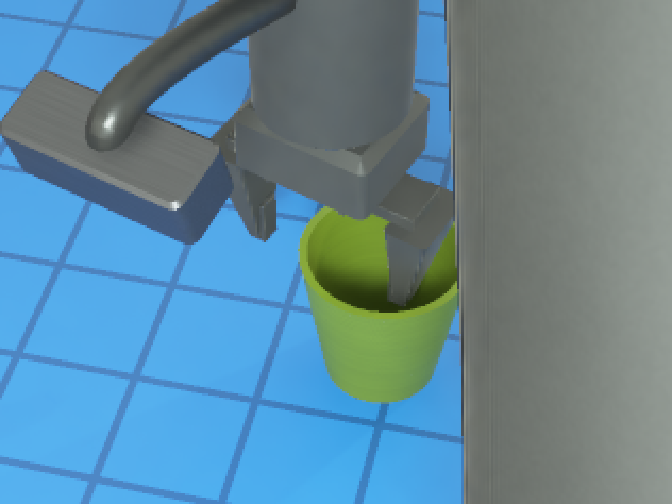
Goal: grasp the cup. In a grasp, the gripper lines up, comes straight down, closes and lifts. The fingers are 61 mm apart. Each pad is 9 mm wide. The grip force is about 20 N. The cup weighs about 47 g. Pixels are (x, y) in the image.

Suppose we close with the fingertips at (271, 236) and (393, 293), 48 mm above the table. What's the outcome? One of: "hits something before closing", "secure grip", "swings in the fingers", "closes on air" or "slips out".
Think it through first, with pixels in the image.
Way in: clear.
The fingers overlap it by 22 mm from their tips.
Width at the pads: 7 mm
Once gripped, the pads press on it about 10° from head-on.
Weight: about 47 g
Center of mass: (382, 311), 32 mm horizontally from the middle of where it's gripped
The pads can hold that.
Answer: secure grip
